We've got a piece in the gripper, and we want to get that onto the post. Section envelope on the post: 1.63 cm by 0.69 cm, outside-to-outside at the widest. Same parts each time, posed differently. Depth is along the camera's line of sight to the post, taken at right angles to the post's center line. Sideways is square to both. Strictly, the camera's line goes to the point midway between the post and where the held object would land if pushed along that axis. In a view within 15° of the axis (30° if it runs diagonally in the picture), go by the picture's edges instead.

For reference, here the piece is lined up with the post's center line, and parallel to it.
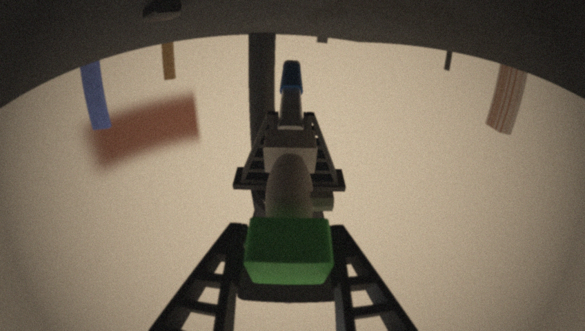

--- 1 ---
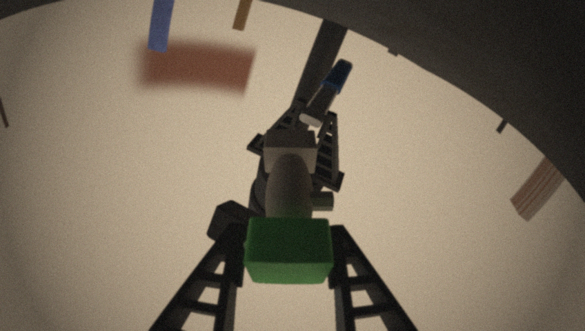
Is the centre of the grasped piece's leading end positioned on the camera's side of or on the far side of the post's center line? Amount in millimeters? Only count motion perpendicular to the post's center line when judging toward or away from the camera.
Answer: 3 mm to the camera's side
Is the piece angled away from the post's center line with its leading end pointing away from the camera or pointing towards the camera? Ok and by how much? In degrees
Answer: 11° away
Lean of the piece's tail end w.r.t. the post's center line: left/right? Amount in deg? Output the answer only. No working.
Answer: 19° right
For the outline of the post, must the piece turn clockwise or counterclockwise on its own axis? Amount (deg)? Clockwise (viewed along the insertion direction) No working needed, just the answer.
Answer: 13° clockwise
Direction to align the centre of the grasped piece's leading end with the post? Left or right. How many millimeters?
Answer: 3 mm right

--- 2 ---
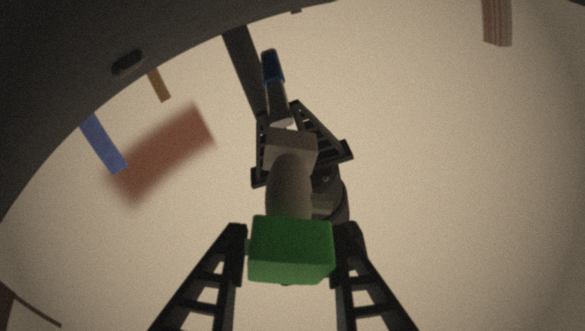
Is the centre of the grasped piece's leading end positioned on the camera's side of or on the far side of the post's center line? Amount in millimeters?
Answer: 2 mm to the camera's side
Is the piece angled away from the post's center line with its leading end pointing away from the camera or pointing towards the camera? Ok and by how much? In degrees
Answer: 7° away
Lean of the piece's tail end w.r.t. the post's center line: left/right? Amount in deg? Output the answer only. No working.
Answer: 8° left
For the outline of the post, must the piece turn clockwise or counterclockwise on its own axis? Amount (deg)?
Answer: 26° counterclockwise
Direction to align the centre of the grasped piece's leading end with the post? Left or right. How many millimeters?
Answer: 3 mm left

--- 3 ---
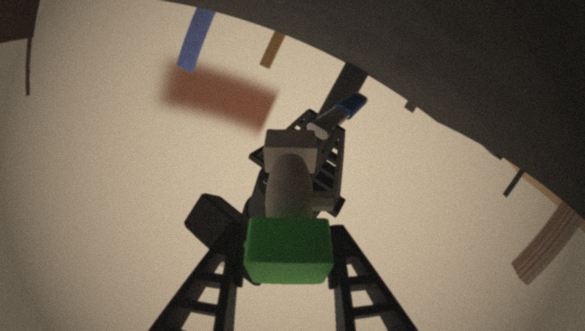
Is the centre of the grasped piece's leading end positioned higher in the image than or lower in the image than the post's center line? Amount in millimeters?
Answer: 2 mm higher
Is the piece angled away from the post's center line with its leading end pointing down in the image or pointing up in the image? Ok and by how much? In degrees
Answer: 14° up
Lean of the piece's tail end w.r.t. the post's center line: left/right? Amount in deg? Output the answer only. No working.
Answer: 28° right
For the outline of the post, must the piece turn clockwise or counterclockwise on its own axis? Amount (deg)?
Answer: 17° clockwise
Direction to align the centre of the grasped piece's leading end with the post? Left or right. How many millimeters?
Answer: 5 mm right

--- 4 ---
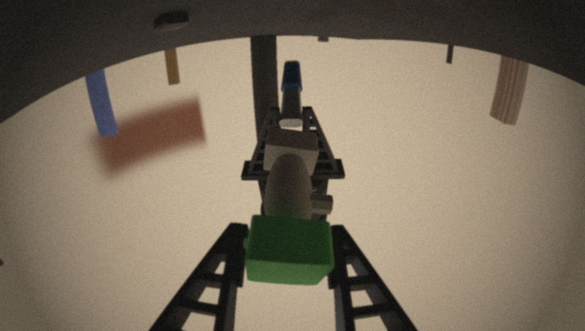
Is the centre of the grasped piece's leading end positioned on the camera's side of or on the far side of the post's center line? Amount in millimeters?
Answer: 5 mm to the camera's side
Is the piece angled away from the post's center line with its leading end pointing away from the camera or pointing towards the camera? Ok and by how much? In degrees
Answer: 0°
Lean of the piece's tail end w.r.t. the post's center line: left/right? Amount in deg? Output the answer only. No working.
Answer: 1° left
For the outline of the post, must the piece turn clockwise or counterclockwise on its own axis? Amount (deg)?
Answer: 10° counterclockwise
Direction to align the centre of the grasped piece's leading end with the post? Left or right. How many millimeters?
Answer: 0 mm

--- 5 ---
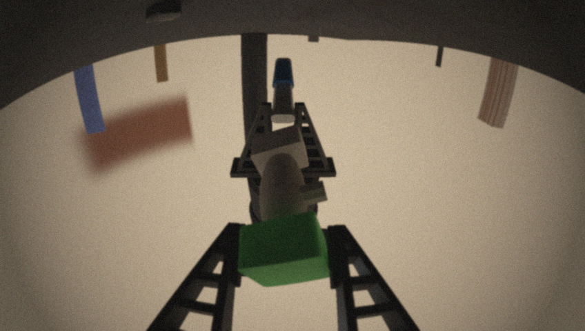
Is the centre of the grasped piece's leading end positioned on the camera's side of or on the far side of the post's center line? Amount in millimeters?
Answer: 0 mm
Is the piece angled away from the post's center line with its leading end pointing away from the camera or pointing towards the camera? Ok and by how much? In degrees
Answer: 0°
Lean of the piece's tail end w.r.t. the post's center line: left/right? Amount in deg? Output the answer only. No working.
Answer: 3° right
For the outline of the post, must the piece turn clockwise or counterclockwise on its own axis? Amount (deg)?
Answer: 18° clockwise
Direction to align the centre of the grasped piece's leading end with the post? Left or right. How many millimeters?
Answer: 2 mm right

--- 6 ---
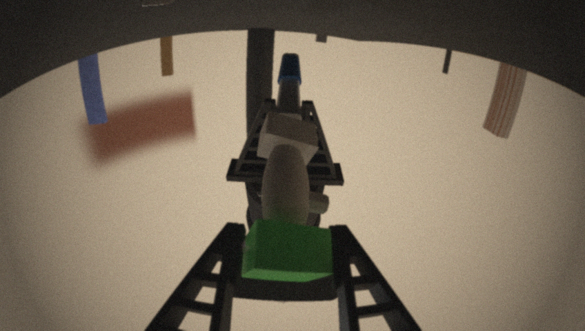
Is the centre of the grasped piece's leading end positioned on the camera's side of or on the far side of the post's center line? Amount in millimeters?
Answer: 0 mm
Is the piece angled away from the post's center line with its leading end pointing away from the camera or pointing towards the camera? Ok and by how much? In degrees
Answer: 9° towards
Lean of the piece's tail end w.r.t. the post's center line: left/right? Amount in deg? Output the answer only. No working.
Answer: 0°
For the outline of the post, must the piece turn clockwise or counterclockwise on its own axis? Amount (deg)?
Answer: 18° counterclockwise
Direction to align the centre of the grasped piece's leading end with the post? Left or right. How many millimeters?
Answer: 0 mm
